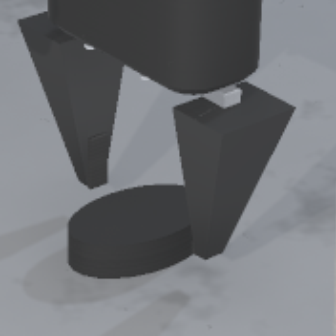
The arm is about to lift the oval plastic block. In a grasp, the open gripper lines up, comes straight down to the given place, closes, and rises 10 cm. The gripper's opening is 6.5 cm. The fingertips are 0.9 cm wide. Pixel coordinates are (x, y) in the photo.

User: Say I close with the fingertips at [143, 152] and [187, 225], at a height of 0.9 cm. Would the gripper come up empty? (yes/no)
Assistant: yes
